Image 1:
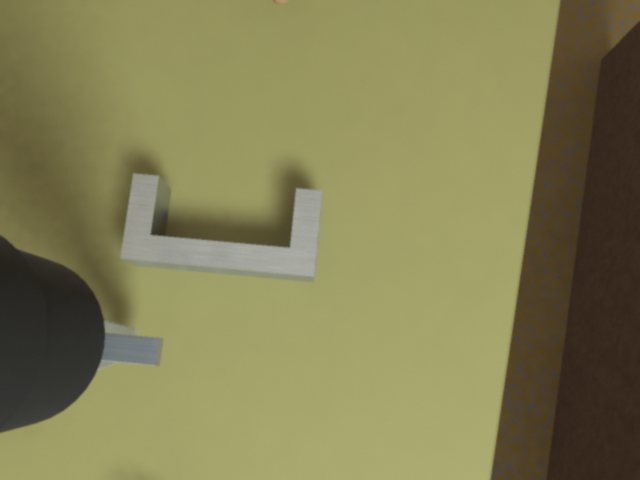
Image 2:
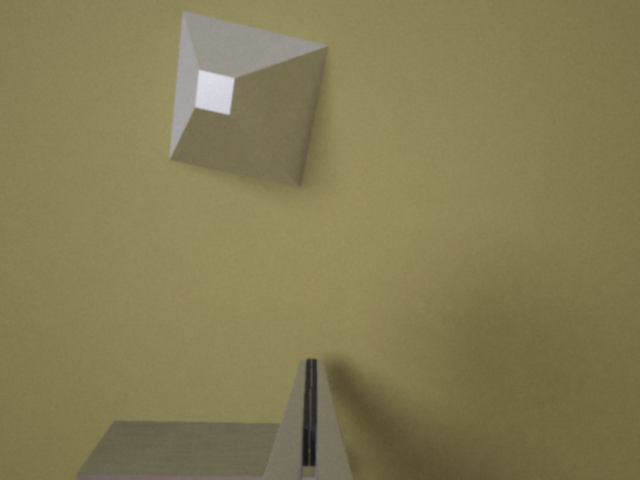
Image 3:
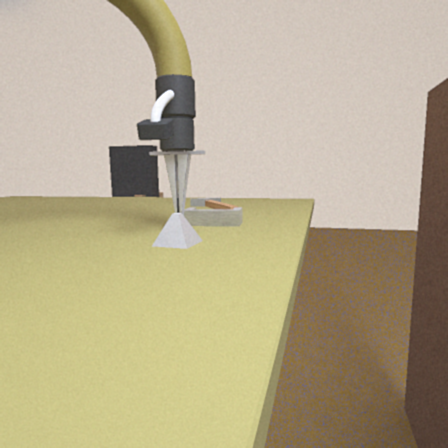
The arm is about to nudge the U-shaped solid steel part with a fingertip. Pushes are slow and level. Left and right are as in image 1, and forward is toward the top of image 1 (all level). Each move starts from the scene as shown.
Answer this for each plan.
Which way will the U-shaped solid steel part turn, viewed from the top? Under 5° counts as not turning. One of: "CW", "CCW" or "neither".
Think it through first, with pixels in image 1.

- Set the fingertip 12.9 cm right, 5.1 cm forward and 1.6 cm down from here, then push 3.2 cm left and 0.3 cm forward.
Center of mass: [224, 242]
Path: [354, 258] to [301, 253]
Looking along the push, its line passes 0.1 cm left of the center of mass.
That leaves almost no lever to turn it.
Answer: neither

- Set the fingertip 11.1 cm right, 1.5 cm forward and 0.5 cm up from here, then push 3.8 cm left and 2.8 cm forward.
Center of mass: [224, 242]
Path: [324, 315] to [257, 264]
The line of the push goes through the center of mass.
The fingertip meets that side 59° from head-on, so it slides along it, and the force ends up right of the center of mass.
That turns it counterclockwise.
Answer: CCW
